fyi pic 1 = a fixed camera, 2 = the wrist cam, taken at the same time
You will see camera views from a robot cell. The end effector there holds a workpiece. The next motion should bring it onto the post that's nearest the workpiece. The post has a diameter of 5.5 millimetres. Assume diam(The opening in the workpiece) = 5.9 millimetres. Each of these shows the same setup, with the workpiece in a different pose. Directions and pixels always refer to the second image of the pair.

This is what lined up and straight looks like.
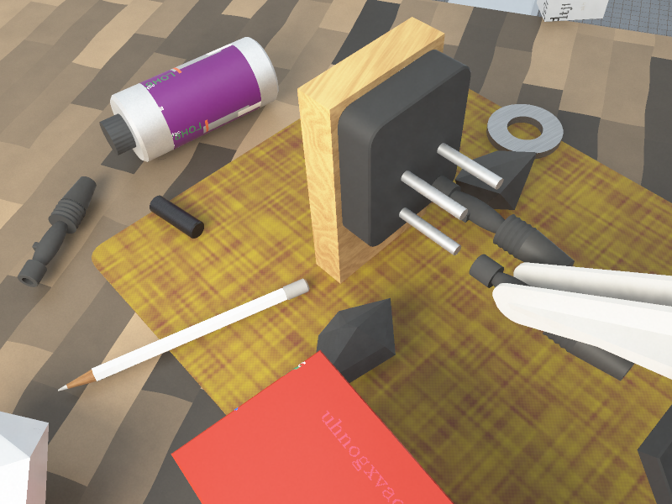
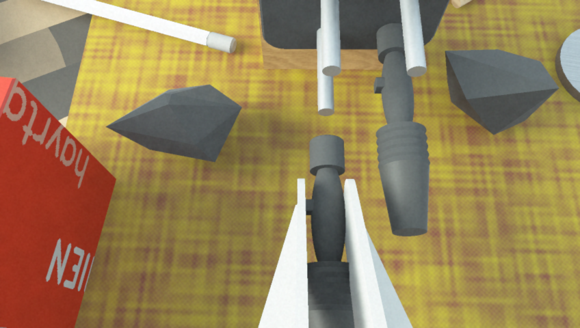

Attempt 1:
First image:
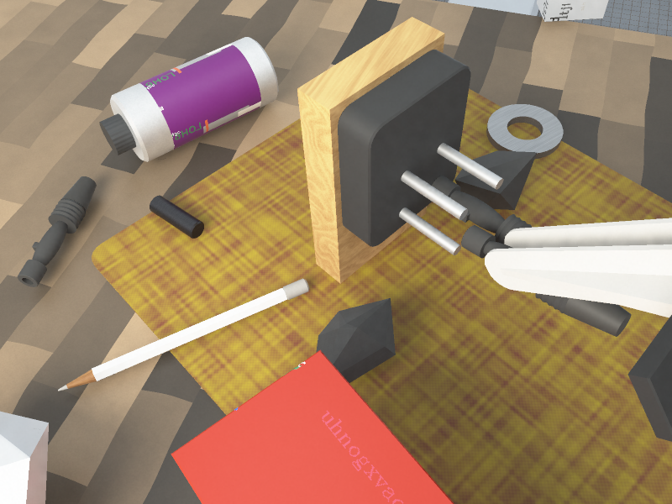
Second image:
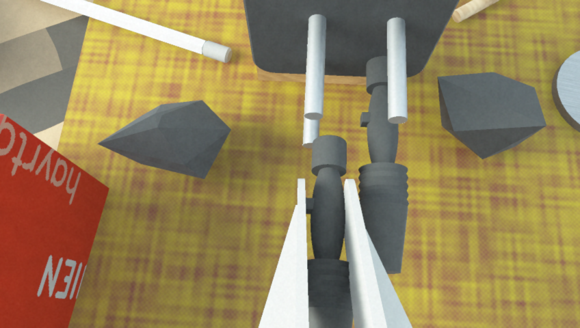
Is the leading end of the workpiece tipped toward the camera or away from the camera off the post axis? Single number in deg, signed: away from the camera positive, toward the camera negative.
7
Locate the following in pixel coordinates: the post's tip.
(310, 145)
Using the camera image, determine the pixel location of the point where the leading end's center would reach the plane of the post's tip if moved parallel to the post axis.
(329, 140)
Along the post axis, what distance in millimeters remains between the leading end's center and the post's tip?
0.8 mm
